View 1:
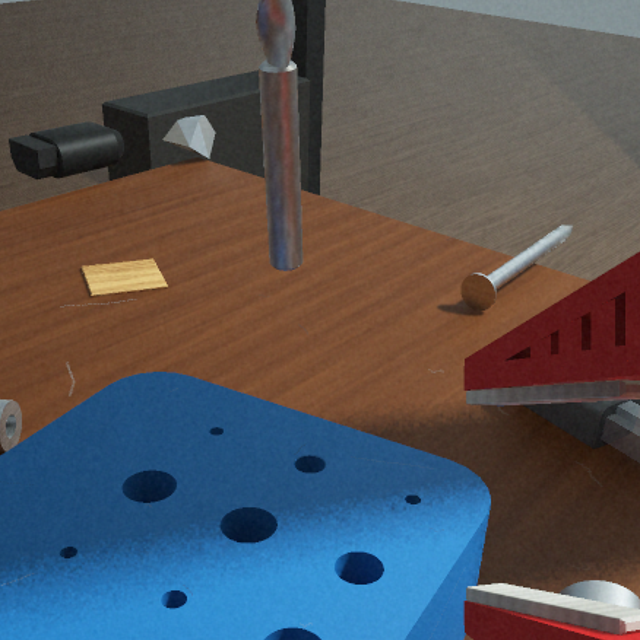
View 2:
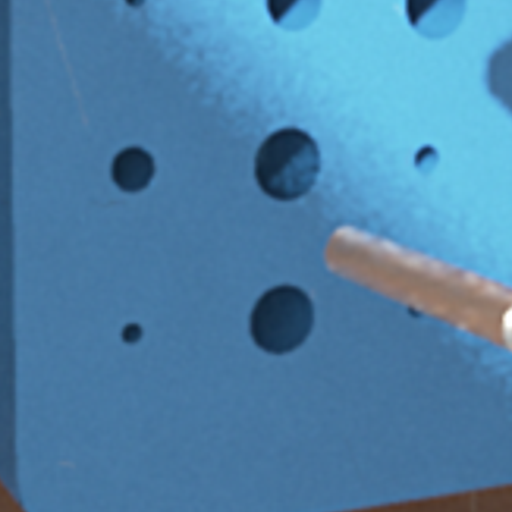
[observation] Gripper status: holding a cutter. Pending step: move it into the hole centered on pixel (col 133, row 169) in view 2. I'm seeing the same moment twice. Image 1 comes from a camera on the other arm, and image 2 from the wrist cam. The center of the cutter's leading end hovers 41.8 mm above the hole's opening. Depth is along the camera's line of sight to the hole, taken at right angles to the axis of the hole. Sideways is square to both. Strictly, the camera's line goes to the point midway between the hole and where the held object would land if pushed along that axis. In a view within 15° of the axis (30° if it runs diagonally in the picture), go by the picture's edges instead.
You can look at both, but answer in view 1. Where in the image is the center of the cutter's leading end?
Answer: (286, 264)
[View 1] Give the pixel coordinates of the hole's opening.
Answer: (310, 463)
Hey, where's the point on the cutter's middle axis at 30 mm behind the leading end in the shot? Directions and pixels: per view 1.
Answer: (277, 62)
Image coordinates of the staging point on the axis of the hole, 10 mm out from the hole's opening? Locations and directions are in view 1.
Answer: (311, 418)
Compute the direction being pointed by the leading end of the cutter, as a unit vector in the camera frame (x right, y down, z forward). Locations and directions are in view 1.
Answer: [0.02, 0.79, 0.61]
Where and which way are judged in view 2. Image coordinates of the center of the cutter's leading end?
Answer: (343, 250)
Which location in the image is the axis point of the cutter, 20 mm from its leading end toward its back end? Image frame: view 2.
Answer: (462, 298)
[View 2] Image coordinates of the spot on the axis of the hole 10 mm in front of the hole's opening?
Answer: (163, 184)
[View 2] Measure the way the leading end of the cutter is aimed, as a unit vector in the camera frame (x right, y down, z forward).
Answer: [-0.56, -0.26, 0.79]
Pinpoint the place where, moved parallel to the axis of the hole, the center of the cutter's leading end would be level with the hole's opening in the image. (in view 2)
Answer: (189, 177)
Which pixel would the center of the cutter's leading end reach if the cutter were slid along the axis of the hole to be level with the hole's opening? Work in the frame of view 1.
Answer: (284, 481)
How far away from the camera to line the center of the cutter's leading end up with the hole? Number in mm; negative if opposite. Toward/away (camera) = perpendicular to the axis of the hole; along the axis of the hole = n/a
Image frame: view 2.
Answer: -7.1
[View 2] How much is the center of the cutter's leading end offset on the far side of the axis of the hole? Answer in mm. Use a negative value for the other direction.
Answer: +7.1
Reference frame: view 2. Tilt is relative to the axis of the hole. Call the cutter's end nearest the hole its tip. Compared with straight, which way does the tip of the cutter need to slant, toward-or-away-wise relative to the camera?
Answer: Away from the camera
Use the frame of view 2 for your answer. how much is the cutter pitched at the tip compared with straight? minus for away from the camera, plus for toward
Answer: +5°
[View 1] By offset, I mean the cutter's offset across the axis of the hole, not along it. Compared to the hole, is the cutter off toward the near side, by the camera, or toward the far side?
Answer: Toward the near side, 5.8 mm.
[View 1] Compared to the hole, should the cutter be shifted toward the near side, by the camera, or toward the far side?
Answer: Toward the far side, 5.8 mm.
